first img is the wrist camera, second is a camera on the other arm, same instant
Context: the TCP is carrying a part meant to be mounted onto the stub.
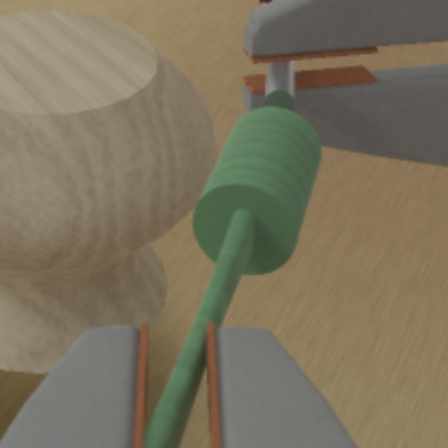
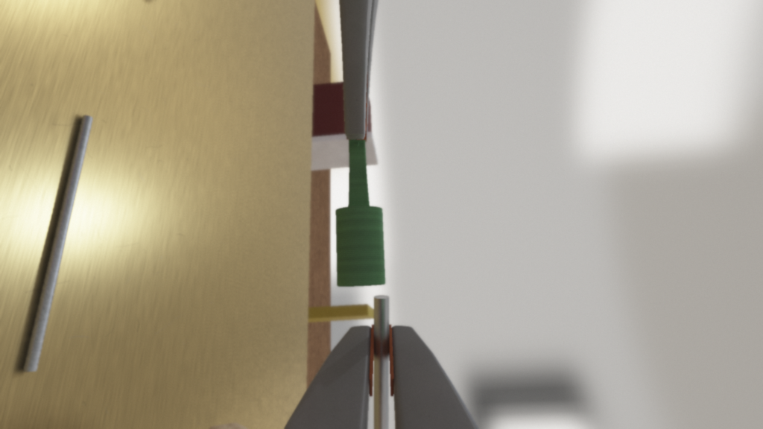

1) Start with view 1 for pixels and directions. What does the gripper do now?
Swing the part's rear end 10° right and 2° to the near side, pivoting on its leading end. Shift the part 6.5 mm to the near side. Then slide it straight on.

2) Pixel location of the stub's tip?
(279, 103)

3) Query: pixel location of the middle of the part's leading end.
(275, 147)

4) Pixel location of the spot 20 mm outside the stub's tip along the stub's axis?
(277, 160)

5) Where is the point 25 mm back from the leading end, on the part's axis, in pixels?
(243, 231)

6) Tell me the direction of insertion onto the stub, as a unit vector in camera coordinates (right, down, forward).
[0.11, -0.33, 0.94]

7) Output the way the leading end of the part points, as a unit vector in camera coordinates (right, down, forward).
[0.28, -0.36, 0.89]

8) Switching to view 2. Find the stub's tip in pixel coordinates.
(381, 296)

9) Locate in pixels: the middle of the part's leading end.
(361, 285)

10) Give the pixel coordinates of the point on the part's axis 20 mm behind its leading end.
(359, 224)

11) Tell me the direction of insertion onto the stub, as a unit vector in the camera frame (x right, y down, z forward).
[0.00, 1.00, 0.02]

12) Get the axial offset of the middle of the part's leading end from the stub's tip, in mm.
3.6

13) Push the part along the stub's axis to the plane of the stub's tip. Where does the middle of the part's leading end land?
(361, 296)

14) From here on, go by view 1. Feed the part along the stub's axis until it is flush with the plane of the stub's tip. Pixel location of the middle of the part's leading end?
(276, 137)

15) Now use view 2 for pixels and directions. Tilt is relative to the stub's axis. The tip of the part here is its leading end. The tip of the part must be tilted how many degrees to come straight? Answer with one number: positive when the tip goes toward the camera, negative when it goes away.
-10°

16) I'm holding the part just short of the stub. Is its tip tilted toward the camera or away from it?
Toward the camera.

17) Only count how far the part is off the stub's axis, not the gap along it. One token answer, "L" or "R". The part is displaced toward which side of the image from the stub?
L

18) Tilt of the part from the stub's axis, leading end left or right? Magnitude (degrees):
2° right
